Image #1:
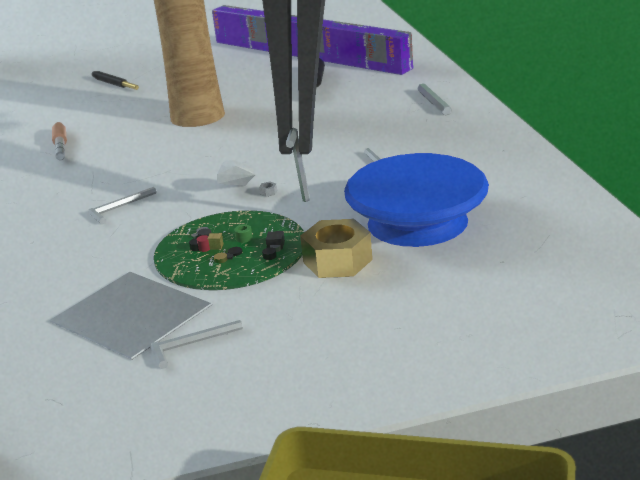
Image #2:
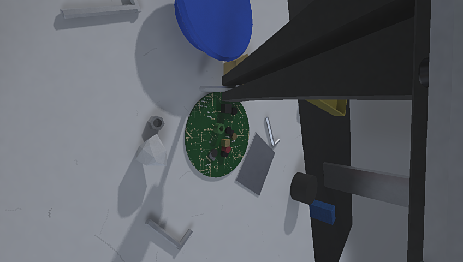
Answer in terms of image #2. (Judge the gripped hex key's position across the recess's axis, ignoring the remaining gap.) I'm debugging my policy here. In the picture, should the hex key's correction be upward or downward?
Downward

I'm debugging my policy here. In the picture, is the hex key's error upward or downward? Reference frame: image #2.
Upward

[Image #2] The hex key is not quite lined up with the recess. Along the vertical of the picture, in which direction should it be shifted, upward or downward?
Downward

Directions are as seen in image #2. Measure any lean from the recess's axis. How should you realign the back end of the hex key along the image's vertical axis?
Tilt it up

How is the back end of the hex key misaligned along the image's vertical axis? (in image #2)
Tilted down

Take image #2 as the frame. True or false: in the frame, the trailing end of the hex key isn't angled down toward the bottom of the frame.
False

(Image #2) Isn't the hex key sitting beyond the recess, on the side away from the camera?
No
